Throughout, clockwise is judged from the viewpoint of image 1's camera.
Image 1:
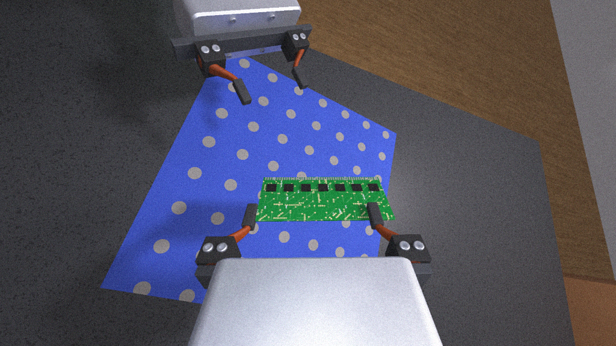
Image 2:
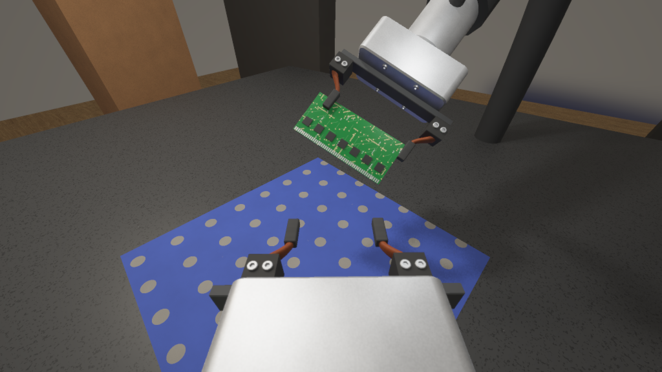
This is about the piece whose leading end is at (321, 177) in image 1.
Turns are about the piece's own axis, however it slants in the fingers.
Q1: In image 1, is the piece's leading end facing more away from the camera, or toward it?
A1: Away

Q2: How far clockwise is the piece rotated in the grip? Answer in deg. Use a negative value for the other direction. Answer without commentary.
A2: 2
